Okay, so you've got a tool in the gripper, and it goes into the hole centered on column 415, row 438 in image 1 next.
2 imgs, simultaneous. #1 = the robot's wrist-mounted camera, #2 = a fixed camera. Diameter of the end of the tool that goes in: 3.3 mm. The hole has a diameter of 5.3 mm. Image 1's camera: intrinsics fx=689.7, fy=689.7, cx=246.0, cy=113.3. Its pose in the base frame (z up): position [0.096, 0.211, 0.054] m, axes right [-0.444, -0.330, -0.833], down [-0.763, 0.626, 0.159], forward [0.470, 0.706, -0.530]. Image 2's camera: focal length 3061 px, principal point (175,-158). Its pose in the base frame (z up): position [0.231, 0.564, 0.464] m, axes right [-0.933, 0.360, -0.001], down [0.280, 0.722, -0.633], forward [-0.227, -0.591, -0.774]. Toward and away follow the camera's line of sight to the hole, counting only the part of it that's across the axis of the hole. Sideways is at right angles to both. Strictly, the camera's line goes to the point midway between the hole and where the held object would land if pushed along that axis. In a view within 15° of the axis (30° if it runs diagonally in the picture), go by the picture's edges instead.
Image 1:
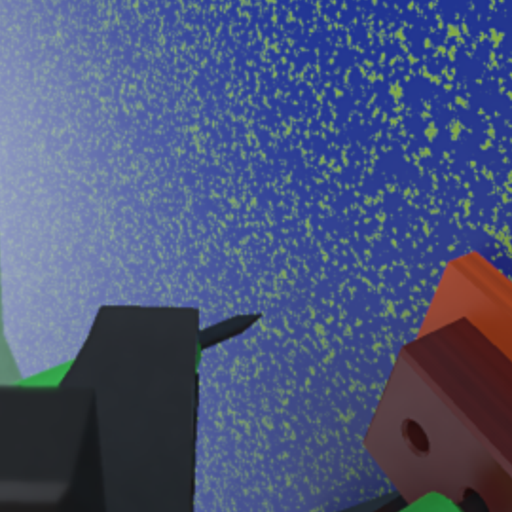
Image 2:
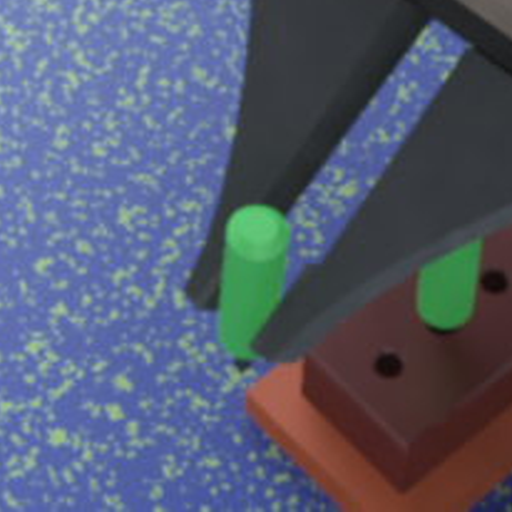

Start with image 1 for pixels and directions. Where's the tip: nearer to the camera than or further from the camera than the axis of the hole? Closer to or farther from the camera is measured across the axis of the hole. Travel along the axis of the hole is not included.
further

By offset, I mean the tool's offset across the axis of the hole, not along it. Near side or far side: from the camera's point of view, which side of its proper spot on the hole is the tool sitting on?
Far side
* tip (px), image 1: (262,314)
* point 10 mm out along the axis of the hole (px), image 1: (372,462)
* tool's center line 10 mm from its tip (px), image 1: (213,334)
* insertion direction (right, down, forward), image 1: [0.83, -0.16, 0.53]
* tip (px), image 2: (241,374)
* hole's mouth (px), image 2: (389,363)
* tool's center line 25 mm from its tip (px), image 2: (249,307)
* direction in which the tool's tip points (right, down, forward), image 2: [-0.04, 0.59, 0.81]
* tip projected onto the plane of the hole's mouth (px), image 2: (239,417)
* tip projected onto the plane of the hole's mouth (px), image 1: (329,289)
